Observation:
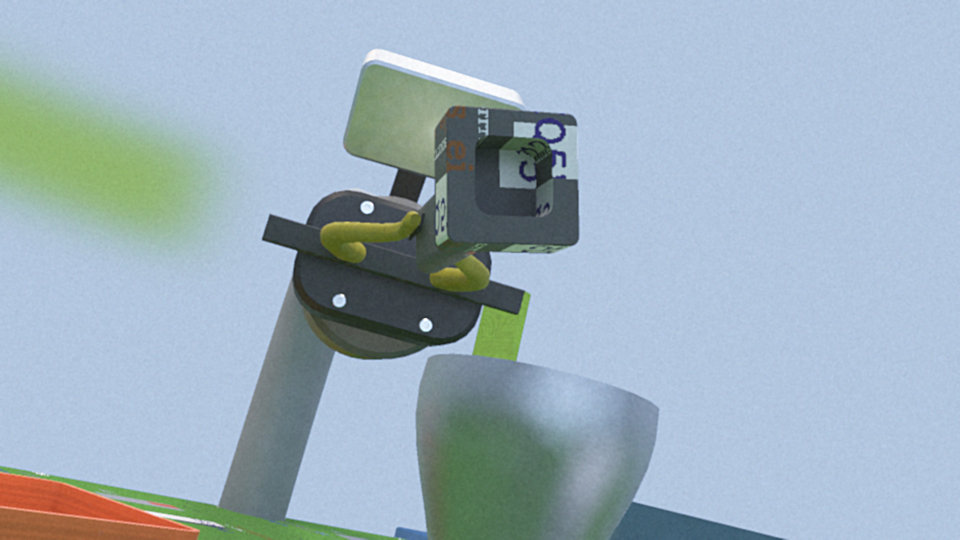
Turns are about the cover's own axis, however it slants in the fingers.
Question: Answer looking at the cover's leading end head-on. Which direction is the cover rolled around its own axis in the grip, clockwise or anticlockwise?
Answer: anticlockwise
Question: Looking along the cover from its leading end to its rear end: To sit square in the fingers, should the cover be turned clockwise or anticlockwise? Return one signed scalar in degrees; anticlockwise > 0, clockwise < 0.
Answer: -16
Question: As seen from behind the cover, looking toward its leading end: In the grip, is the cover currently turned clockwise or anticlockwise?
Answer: clockwise
